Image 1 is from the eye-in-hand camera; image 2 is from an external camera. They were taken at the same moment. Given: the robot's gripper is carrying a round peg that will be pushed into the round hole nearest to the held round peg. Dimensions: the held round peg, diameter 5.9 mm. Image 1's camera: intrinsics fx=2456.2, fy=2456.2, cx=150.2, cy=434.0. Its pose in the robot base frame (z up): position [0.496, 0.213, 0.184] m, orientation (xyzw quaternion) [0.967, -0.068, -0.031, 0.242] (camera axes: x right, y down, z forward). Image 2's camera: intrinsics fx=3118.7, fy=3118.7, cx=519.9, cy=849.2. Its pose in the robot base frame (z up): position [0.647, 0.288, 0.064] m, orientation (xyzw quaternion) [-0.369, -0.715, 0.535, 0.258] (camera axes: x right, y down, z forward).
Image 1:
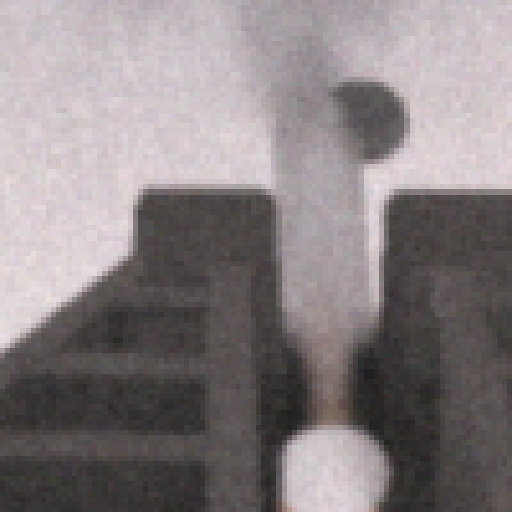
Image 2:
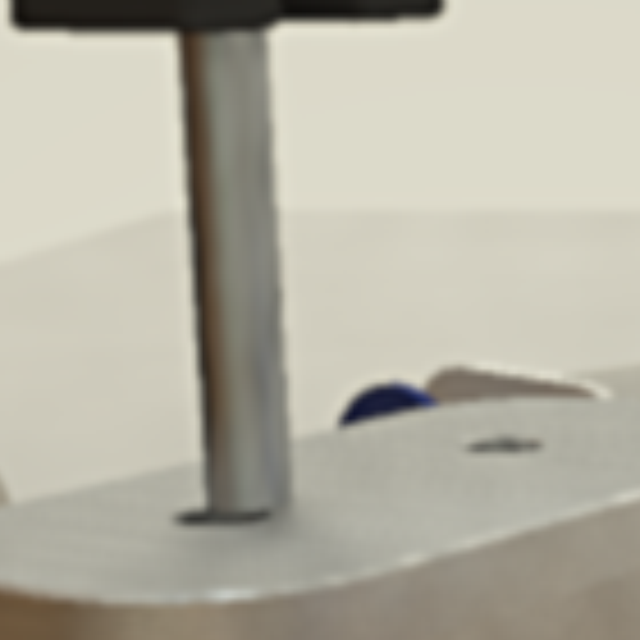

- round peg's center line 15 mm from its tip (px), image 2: (236, 276)
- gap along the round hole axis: 0 mm
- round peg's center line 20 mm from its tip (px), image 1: (322, 260)
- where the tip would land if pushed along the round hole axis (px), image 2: (250, 508)
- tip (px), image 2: (249, 504)
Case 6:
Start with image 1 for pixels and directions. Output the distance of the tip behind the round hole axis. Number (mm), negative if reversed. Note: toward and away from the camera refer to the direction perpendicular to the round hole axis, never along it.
0
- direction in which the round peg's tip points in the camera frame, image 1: [0.04, -0.50, 0.87]
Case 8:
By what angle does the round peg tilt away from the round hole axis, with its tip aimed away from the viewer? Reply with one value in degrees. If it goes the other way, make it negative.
-1
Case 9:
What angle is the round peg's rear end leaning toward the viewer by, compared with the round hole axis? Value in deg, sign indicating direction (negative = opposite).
-1
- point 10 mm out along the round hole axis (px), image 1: (370, 178)
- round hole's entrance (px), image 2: (220, 516)
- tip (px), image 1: (316, 134)
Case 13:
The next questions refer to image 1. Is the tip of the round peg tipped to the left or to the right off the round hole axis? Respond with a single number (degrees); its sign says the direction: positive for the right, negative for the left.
1
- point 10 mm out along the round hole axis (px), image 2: (212, 364)
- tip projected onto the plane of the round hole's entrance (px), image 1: (316, 133)
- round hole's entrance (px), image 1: (362, 123)
